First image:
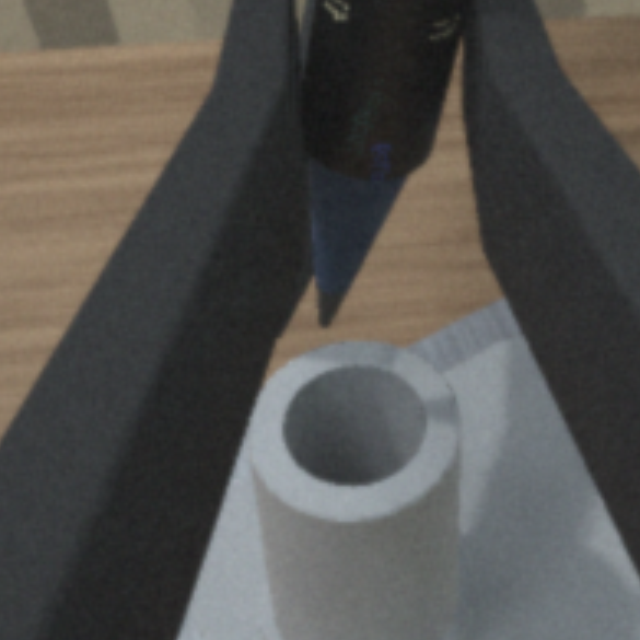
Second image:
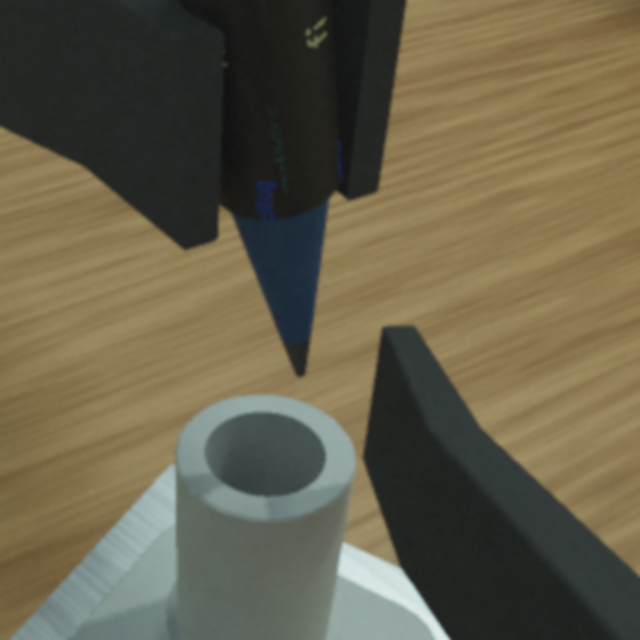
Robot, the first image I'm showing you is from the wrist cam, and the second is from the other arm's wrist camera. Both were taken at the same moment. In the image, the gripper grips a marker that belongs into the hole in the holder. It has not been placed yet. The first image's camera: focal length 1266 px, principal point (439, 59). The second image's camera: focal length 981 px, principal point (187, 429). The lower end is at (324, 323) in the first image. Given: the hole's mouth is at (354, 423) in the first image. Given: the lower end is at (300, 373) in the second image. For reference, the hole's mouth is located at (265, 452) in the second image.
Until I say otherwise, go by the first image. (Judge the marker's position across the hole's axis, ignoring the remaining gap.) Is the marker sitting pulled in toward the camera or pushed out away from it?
Pushed out away from the camera, 3 mm.
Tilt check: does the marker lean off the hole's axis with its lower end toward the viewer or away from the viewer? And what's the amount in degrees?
Away, 1°
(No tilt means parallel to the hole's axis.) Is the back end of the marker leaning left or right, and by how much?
Right, 11°
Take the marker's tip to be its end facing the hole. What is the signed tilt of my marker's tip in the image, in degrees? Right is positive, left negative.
-11°
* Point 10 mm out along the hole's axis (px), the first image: (351, 373)
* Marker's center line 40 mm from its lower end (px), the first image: (378, 69)
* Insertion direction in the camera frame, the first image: [0.00, 0.79, 0.62]
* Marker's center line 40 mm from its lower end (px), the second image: (268, 114)
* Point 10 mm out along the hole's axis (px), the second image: (269, 402)
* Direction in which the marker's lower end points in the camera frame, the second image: [0.17, 0.67, 0.73]
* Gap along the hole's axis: 16 mm
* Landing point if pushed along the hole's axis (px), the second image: (291, 457)
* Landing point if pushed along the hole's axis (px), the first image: (331, 406)
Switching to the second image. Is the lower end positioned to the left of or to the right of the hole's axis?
Right
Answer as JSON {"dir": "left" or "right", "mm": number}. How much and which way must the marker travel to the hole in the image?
{"dir": "left", "mm": 4}
